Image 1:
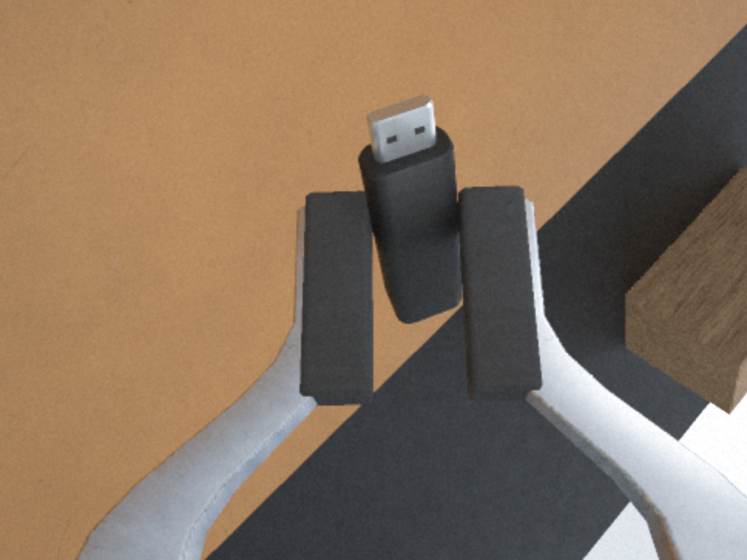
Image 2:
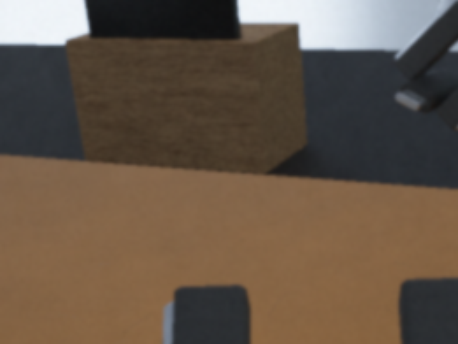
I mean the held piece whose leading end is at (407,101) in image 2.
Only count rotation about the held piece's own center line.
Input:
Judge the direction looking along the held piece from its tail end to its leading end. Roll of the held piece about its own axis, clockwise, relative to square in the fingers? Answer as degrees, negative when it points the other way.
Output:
19.7
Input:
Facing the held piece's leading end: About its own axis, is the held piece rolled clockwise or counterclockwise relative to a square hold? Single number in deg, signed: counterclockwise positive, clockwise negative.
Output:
19.7
